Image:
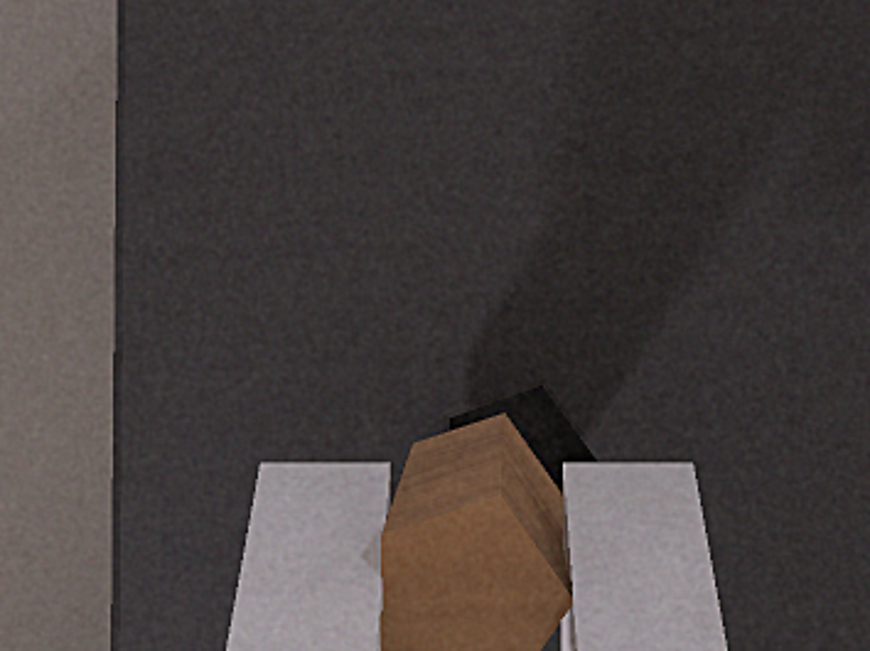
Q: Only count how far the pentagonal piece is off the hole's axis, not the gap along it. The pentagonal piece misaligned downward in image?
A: Yes

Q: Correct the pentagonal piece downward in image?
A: No

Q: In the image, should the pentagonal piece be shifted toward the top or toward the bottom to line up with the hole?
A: Toward the top

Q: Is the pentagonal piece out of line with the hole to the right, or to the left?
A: left
